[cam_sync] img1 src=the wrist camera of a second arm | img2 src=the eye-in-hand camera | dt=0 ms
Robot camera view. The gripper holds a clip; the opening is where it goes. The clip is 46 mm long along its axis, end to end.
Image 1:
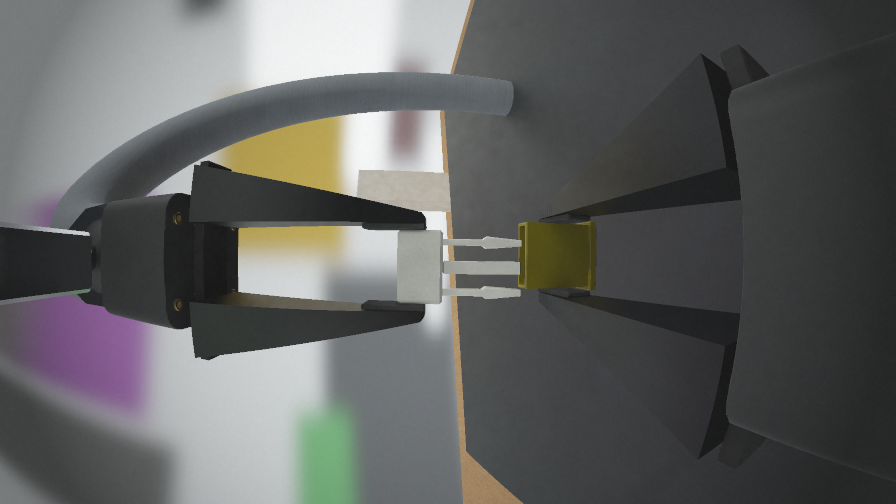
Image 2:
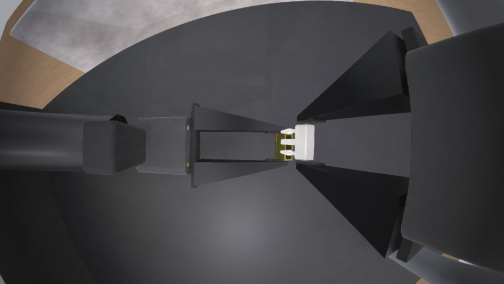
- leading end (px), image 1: [519, 268]
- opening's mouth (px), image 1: [522, 255]
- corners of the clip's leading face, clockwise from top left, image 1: [518, 240], [521, 240], [520, 296], [517, 294]
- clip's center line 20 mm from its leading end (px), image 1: [467, 267]
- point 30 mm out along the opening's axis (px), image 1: [449, 254]
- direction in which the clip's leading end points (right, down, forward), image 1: [1.00, 0.02, 0.02]
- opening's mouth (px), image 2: [288, 146]
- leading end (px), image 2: [283, 141]
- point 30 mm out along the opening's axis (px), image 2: [299, 147]
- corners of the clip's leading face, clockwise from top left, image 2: [280, 130], [285, 130], [285, 152], [280, 152]
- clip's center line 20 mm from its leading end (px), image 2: [293, 142]
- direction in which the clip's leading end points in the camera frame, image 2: [-0.28, -0.01, 0.96]
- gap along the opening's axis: 0.42 cm
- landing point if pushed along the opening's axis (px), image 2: [281, 141]
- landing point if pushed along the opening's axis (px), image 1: [529, 268]

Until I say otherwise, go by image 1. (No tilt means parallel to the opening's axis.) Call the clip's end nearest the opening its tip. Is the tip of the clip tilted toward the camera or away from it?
toward

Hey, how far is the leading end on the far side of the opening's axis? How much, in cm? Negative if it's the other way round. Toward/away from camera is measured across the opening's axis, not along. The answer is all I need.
-0.69

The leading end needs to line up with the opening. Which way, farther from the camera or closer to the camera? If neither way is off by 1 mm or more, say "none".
farther

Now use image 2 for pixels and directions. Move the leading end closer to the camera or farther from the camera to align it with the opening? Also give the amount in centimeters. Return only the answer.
0.72 cm farther

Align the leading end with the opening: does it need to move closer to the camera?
no
